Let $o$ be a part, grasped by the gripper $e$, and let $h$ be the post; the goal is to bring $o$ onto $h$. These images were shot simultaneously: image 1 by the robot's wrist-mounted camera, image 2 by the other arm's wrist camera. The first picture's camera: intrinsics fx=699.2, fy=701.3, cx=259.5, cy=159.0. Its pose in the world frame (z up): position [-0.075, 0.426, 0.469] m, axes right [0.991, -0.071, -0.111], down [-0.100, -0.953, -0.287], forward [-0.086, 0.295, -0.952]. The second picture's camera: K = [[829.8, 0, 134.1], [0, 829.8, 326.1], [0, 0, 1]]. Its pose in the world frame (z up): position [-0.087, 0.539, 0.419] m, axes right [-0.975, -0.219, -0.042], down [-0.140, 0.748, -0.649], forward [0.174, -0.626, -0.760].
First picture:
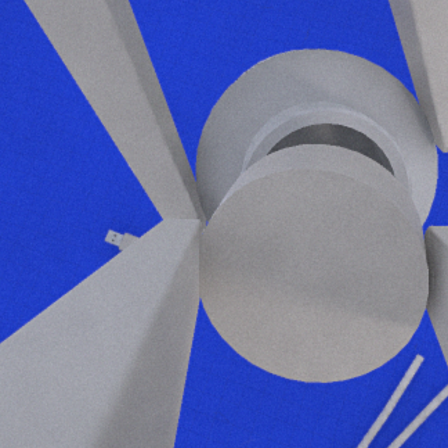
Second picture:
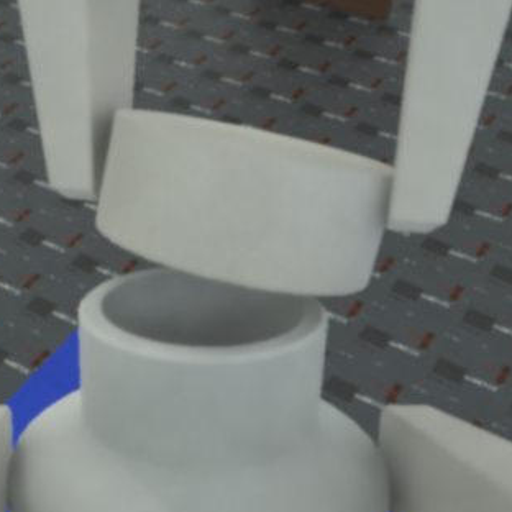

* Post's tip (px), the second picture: (201, 304)
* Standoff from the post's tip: 6 mm
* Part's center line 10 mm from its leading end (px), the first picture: (312, 265)
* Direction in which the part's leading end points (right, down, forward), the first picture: [0.17, -0.28, 0.94]
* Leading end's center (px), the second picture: (230, 249)
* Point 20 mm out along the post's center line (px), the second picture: (206, 165)
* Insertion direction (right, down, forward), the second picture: [0.00, 0.92, 0.40]
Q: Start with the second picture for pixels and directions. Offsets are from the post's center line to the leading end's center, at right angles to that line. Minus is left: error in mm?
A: 4 mm
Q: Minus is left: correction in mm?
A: -4 mm
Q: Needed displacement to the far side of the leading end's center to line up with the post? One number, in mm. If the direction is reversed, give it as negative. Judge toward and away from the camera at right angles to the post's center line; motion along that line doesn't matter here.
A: -8
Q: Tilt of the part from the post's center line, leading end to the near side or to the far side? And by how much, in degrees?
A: 5 degrees to the near side
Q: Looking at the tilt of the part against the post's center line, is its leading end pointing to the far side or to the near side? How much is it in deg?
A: 5 degrees to the near side
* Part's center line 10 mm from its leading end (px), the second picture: (246, 183)
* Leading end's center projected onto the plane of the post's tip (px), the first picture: (315, 235)
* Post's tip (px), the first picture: (325, 194)
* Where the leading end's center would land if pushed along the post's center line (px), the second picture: (228, 286)
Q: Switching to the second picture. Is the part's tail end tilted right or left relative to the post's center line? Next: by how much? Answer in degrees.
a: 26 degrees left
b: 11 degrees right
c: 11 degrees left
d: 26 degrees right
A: b
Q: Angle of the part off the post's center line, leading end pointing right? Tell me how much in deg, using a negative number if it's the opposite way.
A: -11
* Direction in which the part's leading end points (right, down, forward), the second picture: [-0.19, 0.93, 0.32]
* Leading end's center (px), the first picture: (317, 243)
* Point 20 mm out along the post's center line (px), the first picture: (335, 218)
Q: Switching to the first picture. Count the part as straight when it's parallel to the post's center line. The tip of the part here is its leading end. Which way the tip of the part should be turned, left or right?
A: It should be turned to the left.
